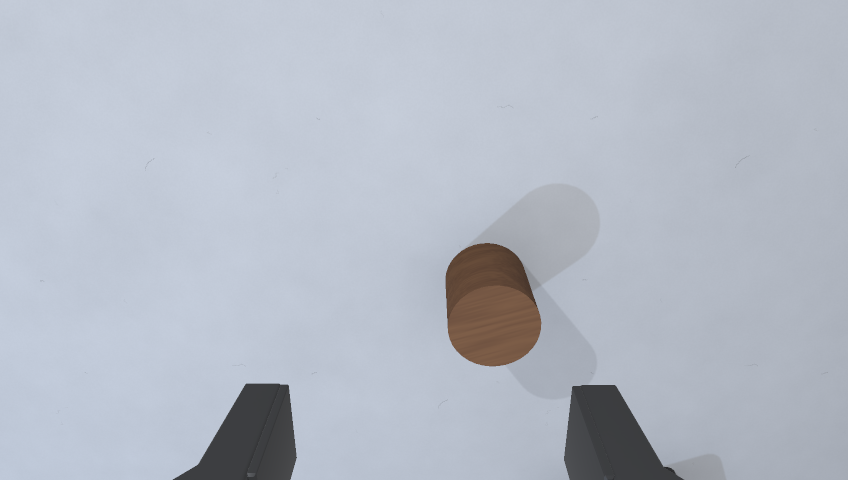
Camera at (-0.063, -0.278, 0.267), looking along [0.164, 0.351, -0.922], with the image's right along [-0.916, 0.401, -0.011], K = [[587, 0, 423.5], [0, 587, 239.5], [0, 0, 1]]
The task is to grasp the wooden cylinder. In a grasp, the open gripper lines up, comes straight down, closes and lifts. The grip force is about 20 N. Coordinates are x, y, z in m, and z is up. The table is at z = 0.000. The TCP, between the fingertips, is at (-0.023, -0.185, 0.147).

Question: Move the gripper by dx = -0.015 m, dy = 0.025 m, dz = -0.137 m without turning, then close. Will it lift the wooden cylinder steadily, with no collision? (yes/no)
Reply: yes

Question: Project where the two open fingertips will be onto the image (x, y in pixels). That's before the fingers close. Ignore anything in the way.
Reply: (406, 259) and (551, 260)

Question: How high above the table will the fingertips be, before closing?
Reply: 0.010 m

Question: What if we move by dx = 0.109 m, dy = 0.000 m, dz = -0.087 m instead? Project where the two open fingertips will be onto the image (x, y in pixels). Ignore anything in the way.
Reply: (112, 363) and (277, 364)

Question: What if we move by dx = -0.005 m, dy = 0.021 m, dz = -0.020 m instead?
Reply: (355, 424) and (590, 425)

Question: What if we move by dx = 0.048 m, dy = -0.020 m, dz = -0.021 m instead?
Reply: (130, 374) and (371, 375)
